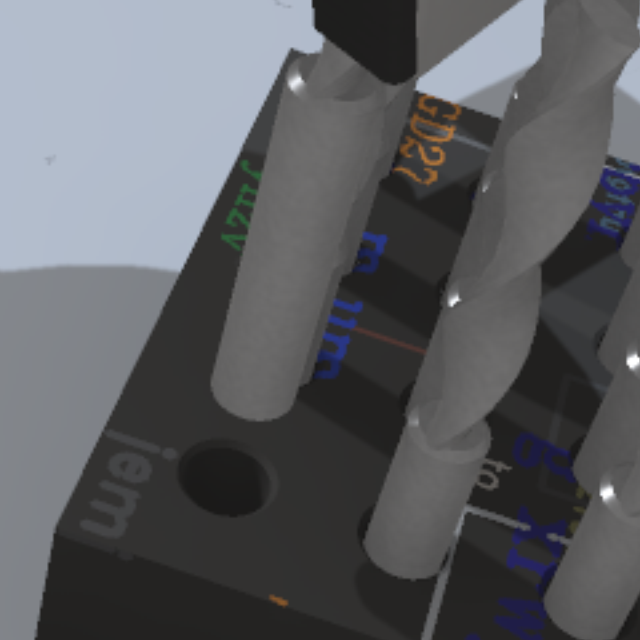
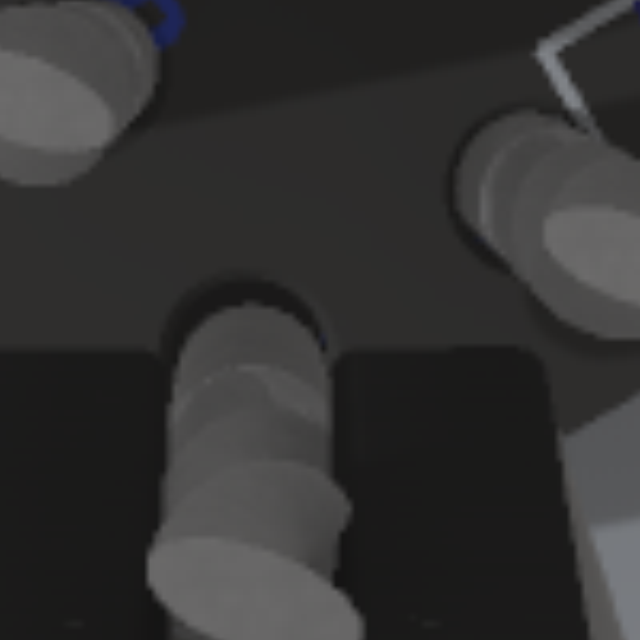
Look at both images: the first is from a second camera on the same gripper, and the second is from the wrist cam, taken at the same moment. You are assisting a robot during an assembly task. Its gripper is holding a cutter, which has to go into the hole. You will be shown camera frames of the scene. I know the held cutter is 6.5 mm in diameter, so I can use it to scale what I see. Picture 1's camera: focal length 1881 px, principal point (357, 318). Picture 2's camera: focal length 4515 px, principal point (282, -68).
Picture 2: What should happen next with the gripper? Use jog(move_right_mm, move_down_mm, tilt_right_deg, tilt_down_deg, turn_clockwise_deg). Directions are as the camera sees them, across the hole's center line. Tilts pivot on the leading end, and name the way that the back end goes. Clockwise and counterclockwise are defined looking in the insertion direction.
jog(-0.1, -0.1, 0, 0, 0)
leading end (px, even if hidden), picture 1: (251, 394)
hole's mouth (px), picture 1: (228, 477)
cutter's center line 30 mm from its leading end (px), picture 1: (334, 88)
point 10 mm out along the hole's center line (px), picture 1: (250, 393)
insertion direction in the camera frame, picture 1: [-0.22, 0.70, 0.68]
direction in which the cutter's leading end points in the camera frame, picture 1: [-0.22, 0.70, 0.68]
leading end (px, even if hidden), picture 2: (251, 378)
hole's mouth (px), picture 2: (248, 358)
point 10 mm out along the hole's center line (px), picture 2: (248, 377)
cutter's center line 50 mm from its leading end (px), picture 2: (253, 518)
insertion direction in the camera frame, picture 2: [-0.01, 0.01, 1.00]
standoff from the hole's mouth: 10.1 mm
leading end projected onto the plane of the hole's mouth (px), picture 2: (251, 359)
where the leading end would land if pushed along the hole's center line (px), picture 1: (228, 478)

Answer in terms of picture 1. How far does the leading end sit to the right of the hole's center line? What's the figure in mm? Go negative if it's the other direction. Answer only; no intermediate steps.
0.1
